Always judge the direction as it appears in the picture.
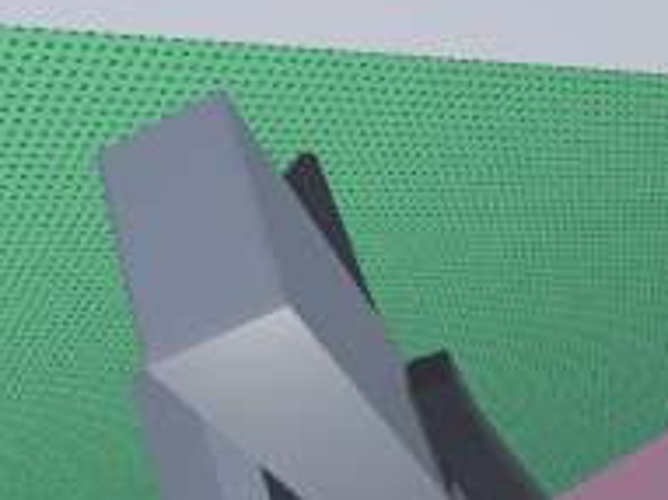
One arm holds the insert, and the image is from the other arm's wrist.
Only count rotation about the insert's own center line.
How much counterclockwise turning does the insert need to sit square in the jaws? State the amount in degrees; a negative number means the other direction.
-4
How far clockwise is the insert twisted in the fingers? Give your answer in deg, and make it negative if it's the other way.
-4
